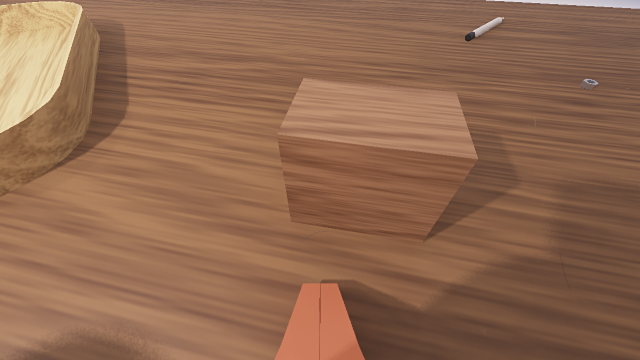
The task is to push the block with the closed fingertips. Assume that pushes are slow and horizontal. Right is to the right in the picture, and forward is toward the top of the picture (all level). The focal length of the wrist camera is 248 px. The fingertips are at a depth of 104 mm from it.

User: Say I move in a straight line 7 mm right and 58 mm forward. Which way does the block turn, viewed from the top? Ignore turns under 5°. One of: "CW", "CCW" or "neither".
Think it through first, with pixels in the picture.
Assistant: The push goes from [320, 290] to [332, 184].
In the picture, it goes mostly up.
The center of mass is at [364, 163]. Projected to the push's height, it's at [358, 194].
The push's line passes left of the center of mass.
Pushing up, left of the center of mass, turns it clockwise.
Answer: CW
